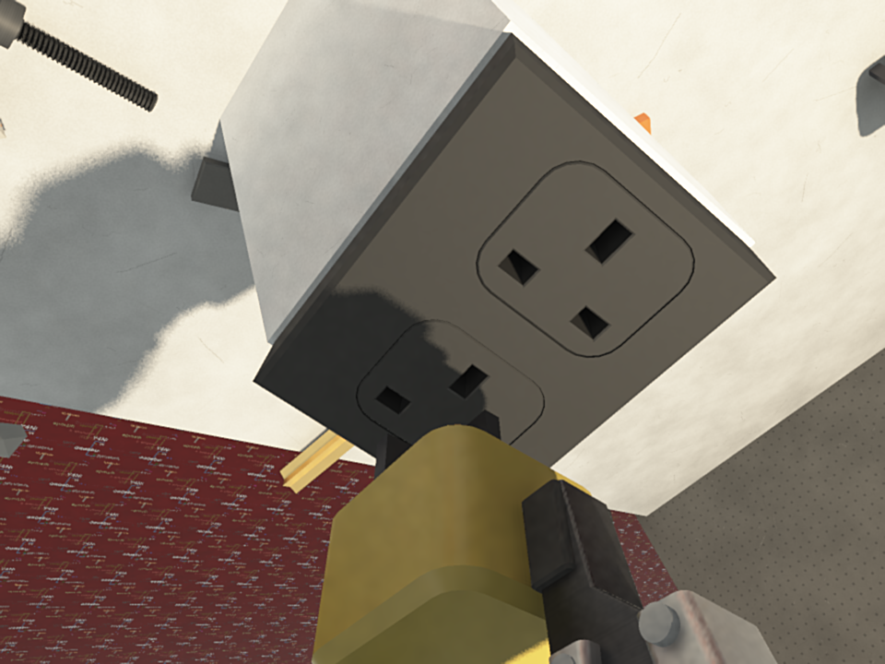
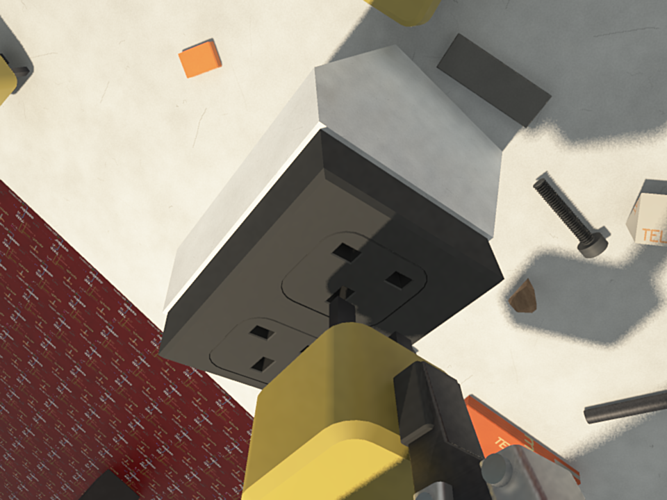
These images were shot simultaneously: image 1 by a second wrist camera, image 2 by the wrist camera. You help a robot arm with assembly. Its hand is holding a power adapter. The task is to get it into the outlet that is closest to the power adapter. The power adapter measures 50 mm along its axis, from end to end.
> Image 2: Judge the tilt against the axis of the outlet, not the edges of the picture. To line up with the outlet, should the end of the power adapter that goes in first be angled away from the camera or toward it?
toward
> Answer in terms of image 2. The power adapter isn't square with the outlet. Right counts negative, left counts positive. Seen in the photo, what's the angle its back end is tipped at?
2.9°
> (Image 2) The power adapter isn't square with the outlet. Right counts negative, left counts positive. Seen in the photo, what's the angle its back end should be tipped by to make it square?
-2.9°
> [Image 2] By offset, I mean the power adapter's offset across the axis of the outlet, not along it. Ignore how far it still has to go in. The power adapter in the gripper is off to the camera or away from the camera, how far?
Away from the camera, 3 mm.
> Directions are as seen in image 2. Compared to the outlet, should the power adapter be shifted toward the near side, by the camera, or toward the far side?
Toward the near side, 3 mm.
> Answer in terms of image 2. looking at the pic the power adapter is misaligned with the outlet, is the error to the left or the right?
to the left
